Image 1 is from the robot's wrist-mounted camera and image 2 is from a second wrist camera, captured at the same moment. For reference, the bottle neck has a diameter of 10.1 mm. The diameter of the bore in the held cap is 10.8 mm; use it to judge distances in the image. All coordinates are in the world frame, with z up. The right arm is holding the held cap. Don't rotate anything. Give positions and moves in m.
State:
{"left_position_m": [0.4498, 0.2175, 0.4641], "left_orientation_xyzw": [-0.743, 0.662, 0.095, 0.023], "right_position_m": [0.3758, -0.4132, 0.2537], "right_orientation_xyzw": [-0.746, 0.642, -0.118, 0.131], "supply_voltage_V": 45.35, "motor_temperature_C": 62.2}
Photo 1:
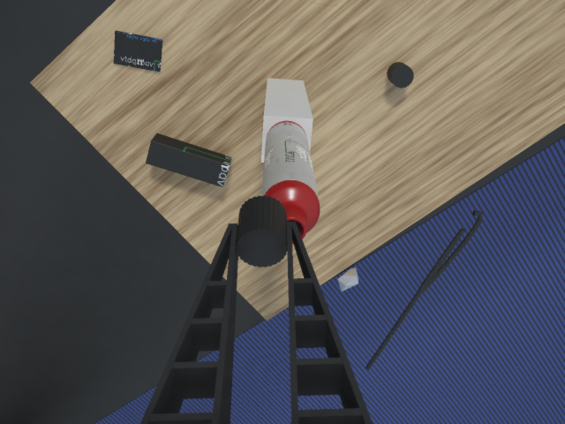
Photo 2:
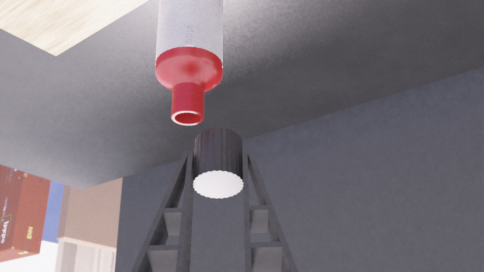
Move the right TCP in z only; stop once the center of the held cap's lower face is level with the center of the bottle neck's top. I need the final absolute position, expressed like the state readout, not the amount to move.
[0.3758, -0.4132, 0.2491]
